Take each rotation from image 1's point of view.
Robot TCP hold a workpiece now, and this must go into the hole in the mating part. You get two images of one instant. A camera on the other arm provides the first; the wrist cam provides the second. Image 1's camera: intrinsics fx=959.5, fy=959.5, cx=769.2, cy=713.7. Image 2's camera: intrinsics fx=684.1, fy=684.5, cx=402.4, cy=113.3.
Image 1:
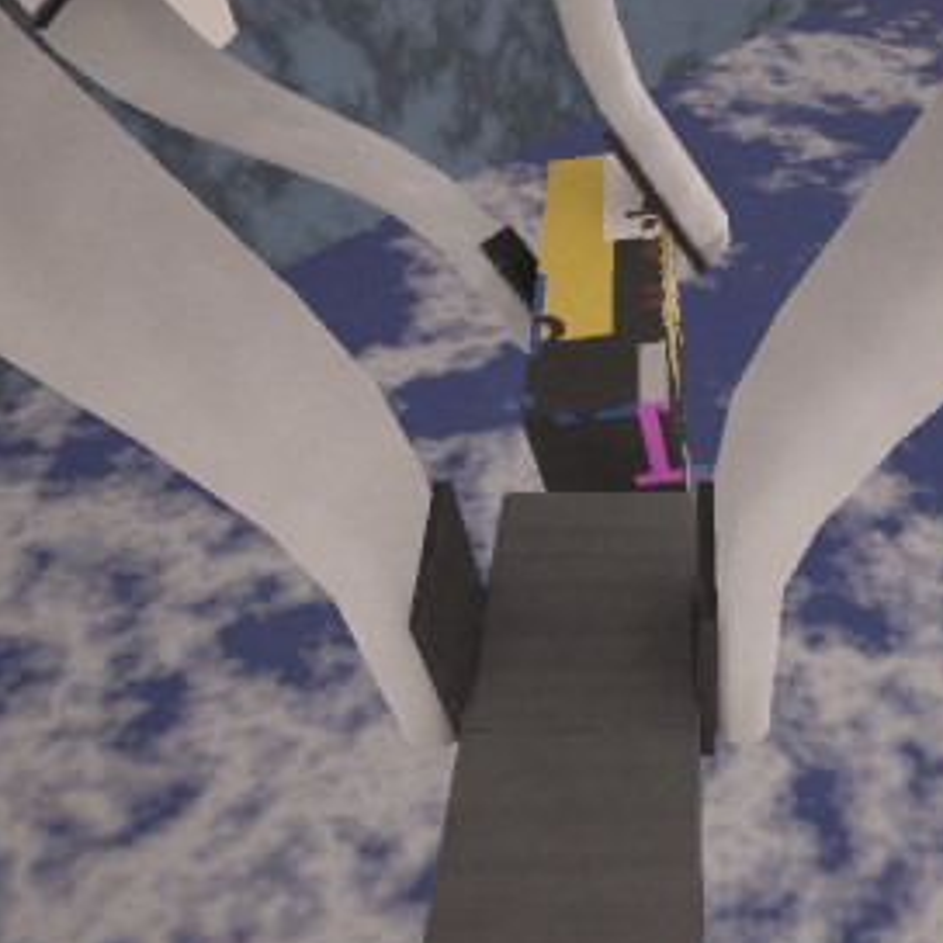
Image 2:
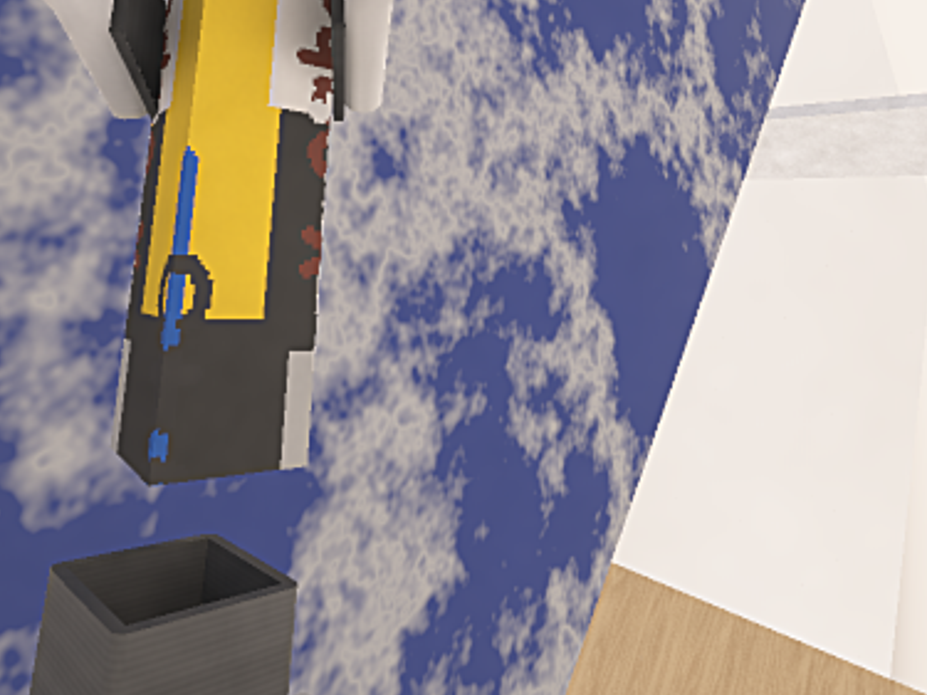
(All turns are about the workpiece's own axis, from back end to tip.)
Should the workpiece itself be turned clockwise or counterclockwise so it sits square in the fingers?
counterclockwise
